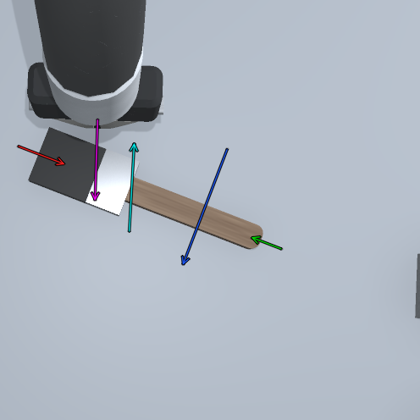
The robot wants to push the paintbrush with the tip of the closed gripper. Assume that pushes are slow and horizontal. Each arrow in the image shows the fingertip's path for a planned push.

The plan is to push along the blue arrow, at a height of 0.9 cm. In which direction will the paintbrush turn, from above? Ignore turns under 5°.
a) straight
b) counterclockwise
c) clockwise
c

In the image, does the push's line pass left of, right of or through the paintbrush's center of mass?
Right of it

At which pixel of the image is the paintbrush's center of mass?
(129, 189)

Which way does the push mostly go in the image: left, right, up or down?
down

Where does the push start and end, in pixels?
From (227, 149) to (183, 263)
